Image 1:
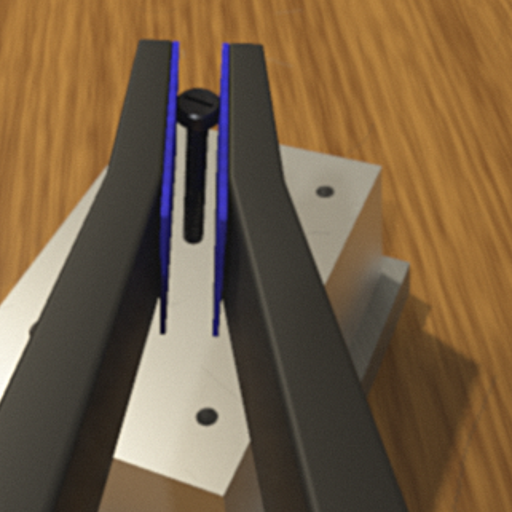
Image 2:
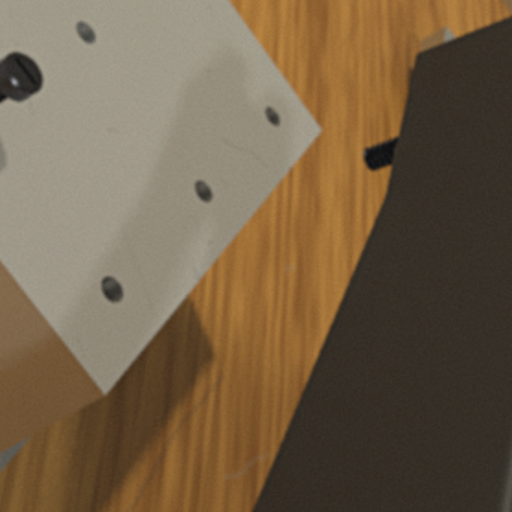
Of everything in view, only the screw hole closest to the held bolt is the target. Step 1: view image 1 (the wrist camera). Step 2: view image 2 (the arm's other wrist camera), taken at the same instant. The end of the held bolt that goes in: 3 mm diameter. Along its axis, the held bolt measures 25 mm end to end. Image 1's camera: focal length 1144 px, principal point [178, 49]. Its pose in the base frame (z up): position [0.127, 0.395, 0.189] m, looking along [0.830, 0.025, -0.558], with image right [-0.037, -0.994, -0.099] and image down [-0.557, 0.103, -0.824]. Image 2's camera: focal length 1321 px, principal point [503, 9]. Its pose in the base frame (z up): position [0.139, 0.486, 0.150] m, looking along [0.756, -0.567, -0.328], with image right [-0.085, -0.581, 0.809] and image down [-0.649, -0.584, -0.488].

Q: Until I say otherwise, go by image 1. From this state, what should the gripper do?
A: Swing the held bolt's tail end 6 deg left and 6 deg away from the camera, pivoting on its tip. Move the held bolt 1.3 mm left and 1.6 mm away from the camera. Then slide it straight in.
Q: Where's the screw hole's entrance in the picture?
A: [207, 416]
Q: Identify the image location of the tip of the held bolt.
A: [193, 237]
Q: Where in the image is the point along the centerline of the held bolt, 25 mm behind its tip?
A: [198, 103]
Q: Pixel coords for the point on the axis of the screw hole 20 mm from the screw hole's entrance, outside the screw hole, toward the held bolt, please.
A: [195, 330]
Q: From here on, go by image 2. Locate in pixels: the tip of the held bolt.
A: [369, 159]
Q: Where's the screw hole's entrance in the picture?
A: [112, 289]
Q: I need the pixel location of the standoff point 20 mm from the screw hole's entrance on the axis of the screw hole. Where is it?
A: [230, 220]
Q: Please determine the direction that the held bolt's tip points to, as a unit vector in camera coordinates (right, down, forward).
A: [-0.87, 0.35, 0.34]
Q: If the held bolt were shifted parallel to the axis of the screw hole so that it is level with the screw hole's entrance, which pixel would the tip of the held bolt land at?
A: [119, 305]
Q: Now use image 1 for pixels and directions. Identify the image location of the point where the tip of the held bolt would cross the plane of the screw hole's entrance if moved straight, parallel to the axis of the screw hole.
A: [216, 424]
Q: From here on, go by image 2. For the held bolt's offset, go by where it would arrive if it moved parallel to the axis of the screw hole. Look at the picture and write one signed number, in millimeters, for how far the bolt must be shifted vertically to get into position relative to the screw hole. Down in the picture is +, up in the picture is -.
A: -2.1 mm
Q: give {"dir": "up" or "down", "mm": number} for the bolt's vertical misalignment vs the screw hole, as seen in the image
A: {"dir": "down", "mm": 2.1}
